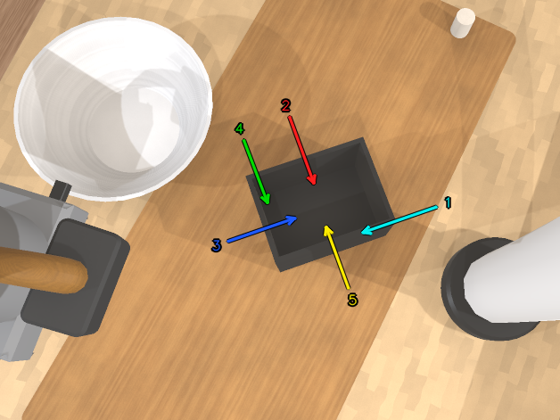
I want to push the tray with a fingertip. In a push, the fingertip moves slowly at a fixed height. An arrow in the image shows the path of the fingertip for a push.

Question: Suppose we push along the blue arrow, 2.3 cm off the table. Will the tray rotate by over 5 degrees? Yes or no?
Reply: No
